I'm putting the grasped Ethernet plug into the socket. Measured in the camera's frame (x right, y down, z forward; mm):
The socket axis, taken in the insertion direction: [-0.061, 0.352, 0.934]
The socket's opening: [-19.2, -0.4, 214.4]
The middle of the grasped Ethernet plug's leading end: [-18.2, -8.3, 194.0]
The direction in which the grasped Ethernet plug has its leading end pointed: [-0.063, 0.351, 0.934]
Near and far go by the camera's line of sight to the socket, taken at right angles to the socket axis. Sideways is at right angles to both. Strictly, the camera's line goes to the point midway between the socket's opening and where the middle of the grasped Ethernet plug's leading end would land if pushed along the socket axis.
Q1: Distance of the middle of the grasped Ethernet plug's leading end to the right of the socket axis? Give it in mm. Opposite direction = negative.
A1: 0
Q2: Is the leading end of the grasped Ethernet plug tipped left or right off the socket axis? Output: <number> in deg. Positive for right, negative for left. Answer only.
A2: 0
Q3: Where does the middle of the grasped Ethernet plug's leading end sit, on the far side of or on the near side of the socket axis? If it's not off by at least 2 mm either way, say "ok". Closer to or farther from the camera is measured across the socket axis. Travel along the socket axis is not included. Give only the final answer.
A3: ok
